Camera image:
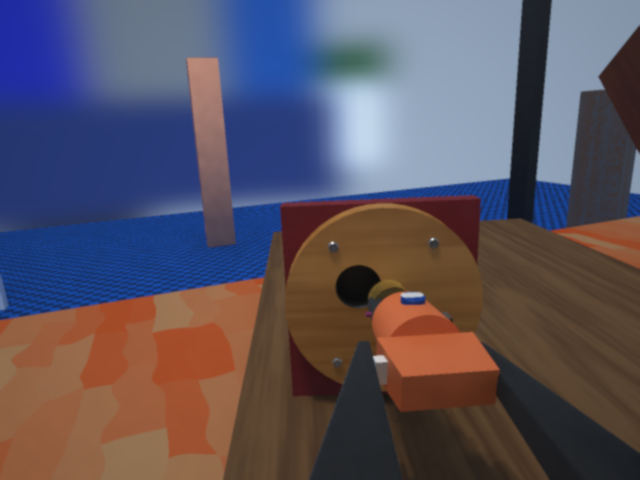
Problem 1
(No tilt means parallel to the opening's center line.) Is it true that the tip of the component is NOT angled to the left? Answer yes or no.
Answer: no
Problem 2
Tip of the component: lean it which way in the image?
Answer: Right
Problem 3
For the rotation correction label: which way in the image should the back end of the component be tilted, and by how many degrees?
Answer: Left, 7°
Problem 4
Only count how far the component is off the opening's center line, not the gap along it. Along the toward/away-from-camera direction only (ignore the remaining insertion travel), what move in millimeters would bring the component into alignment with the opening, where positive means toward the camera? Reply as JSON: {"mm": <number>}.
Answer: {"mm": 6.1}
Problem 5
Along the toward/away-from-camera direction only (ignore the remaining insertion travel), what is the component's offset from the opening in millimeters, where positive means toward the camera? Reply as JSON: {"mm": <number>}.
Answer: {"mm": -6.1}
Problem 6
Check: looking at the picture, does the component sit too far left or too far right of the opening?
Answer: Too far right
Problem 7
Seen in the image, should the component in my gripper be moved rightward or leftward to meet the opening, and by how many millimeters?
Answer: Leftward, 9.0 mm
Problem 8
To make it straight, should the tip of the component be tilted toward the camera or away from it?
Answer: The tip should be tilted 2° away from the camera.
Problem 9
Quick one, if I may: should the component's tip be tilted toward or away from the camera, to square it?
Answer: Away
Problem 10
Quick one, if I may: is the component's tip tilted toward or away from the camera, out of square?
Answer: Toward
